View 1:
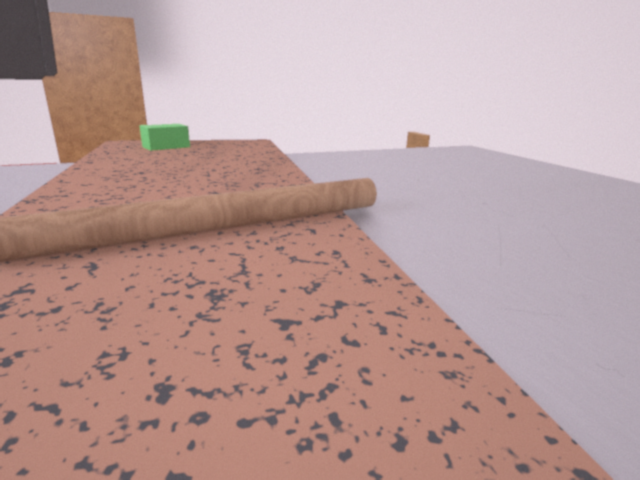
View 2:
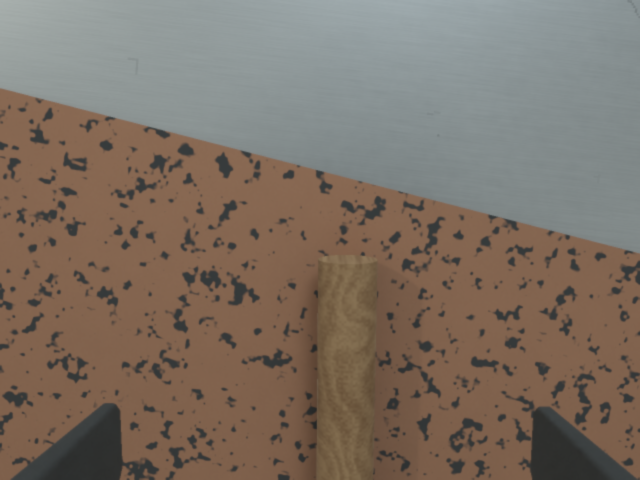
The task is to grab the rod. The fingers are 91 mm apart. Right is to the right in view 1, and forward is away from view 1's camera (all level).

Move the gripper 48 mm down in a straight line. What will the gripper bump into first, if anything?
Nothing
